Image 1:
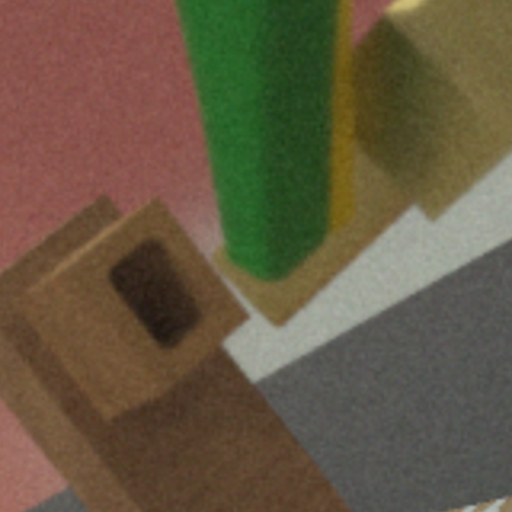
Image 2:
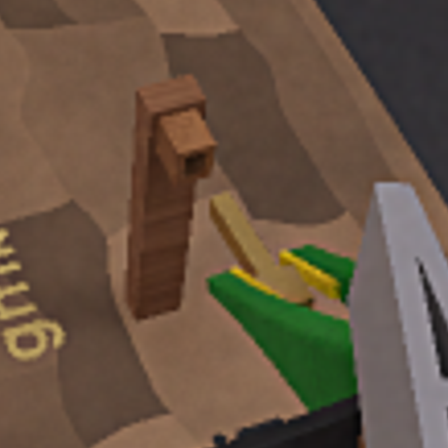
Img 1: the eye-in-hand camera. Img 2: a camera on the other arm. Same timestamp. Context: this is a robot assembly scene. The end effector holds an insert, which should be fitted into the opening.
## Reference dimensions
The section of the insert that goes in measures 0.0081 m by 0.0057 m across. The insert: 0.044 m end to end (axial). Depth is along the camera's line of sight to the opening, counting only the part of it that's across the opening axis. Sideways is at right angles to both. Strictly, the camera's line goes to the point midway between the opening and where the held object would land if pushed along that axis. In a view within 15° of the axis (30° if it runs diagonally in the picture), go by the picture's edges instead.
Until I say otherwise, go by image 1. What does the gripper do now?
Swing the insert's rear end 8.8° down in the image, pivoting on its tip. Move the insert 2.6 mm up in the image and 2.8 mm toward the camera. Then guide it straight in.

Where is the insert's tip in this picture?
[264, 274]

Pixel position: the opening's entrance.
[160, 293]

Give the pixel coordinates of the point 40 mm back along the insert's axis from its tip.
[480, 54]

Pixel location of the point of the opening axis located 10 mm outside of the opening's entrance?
[208, 266]

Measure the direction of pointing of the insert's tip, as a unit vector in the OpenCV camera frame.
[-0.39, 0.41, 0.83]

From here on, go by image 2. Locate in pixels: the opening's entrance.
[194, 165]

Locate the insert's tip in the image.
[219, 205]

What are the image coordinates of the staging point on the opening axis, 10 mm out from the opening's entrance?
[209, 193]

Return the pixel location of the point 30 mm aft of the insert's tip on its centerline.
[269, 282]

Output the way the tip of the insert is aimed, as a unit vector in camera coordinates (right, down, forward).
[-0.35, -0.69, 0.64]

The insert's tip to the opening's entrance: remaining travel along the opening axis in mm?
12.4 mm

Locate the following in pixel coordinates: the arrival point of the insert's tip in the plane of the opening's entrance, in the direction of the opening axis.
[201, 170]

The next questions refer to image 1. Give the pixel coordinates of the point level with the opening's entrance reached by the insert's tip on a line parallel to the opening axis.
[201, 306]

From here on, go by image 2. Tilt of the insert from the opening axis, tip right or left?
left

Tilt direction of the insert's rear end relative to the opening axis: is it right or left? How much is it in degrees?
right, 3.8°
